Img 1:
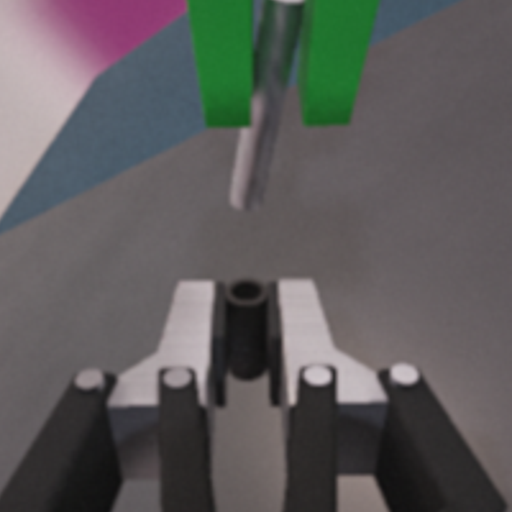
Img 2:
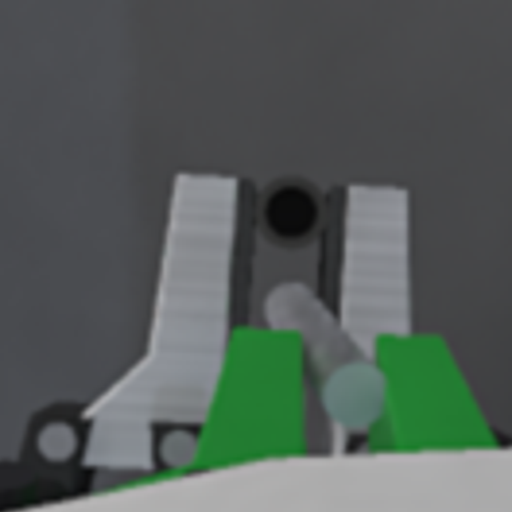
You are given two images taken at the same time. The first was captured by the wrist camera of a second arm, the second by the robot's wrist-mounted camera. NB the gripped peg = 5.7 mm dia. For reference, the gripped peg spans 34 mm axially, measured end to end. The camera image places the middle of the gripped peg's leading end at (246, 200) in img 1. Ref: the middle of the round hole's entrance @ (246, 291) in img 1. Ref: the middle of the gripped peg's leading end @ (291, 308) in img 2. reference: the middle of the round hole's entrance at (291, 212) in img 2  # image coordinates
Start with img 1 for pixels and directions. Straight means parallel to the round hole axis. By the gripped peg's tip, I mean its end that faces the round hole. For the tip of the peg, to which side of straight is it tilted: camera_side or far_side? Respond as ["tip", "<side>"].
["tip", "far_side"]

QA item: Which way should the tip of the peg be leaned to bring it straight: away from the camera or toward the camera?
The tip should be leaned 9° toward the camera.

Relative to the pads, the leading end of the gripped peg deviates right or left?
Left

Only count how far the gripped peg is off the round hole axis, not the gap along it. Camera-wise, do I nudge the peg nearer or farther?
farther
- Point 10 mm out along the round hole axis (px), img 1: (246, 253)
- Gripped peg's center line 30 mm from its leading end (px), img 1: (279, 23)
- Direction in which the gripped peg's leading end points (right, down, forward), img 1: [-0.16, 0.66, 0.74]
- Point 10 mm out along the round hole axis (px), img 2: (292, 212)
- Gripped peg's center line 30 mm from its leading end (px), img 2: (347, 382)
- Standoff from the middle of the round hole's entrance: 28 mm
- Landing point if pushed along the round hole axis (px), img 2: (287, 295)
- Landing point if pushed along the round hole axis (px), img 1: (247, 323)

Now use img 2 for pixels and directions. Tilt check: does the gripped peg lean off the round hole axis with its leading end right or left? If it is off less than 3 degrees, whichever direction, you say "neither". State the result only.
Left

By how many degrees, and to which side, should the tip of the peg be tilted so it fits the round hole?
9° to the right
